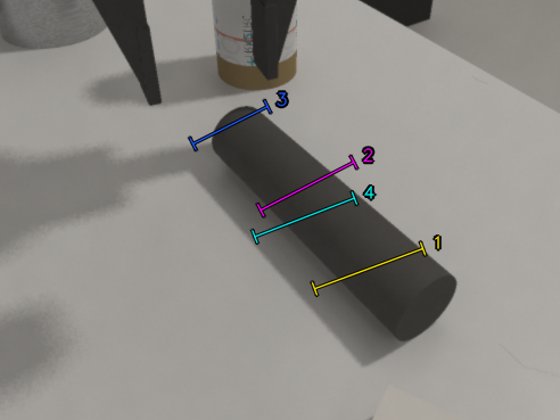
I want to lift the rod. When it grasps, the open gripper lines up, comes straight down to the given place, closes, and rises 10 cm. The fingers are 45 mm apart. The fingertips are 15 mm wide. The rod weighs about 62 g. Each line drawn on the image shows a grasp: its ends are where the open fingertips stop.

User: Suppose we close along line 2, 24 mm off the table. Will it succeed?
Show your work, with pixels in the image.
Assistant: Open fingertips: (260, 210) and (353, 162)
Way in: clear.
The fingers overlap it by 3 mm from their tips.
They meet a corner or a slope.
That's too steep for friction to hold.
Answer: No
